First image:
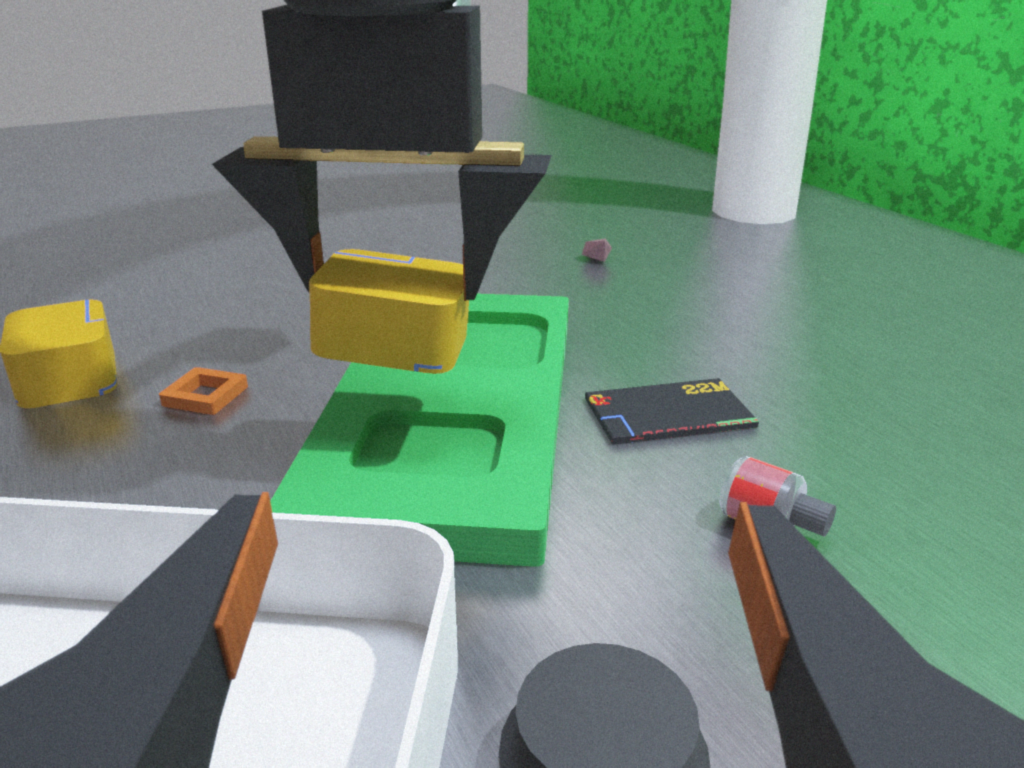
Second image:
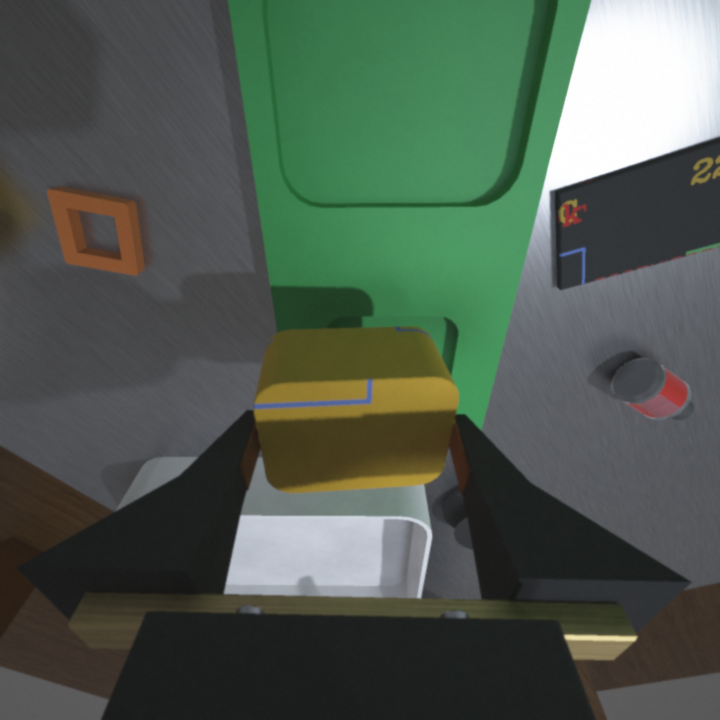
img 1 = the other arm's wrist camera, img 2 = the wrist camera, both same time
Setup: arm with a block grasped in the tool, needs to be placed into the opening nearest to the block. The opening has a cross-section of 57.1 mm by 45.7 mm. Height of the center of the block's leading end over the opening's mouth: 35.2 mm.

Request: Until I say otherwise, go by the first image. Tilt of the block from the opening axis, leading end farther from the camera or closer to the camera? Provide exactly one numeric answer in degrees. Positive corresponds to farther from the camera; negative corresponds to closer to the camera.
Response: +0.8
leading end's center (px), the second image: (350, 382)

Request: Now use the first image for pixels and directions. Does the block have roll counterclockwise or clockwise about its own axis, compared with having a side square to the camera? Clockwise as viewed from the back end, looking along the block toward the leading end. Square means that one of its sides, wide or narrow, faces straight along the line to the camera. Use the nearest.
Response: clockwise
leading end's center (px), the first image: (391, 341)
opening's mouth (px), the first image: (429, 441)
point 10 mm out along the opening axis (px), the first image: (428, 419)
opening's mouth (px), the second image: (389, 361)
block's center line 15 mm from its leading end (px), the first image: (392, 306)
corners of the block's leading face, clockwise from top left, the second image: (262, 330), (436, 324), (421, 424), (276, 432)

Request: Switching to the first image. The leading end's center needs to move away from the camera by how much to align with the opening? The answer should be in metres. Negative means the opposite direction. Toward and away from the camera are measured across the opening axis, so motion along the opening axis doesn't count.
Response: -0.0188
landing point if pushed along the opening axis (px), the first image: (396, 419)

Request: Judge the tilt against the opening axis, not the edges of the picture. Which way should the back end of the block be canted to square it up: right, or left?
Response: It should be canted left.

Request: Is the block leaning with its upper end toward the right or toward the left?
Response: Its upper end is leaning toward the right.
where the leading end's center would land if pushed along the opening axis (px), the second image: (352, 331)
